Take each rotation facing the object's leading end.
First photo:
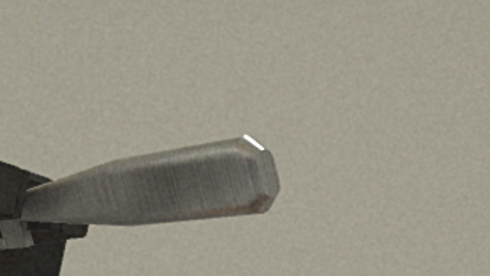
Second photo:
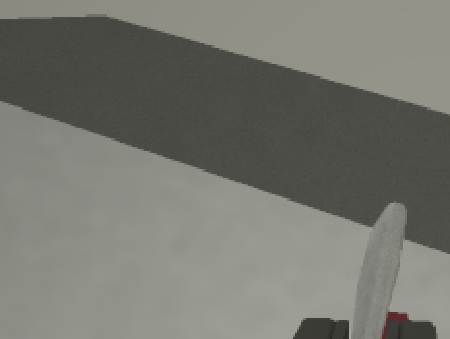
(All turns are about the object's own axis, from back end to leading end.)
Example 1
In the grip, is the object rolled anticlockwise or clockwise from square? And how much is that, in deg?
anticlockwise, 32 degrees
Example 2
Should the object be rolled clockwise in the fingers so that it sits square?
yes
